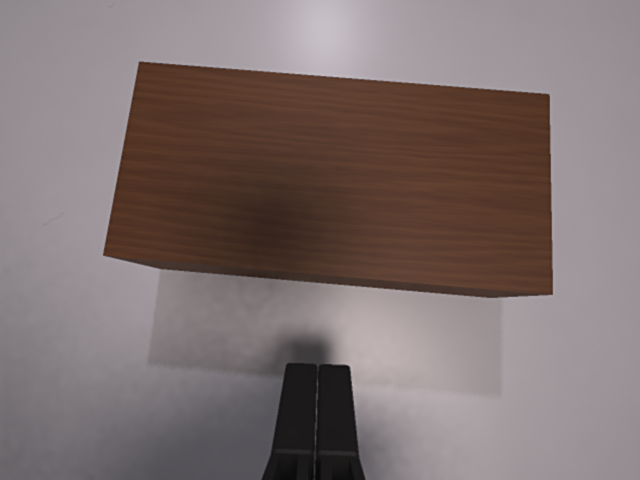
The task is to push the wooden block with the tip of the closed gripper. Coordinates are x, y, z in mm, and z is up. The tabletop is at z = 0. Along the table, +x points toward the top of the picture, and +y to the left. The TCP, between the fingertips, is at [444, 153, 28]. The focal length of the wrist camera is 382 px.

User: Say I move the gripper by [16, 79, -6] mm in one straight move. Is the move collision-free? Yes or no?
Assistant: Yes

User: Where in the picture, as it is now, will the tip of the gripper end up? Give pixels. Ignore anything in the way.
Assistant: [55, 328]

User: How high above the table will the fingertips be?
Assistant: 22 mm
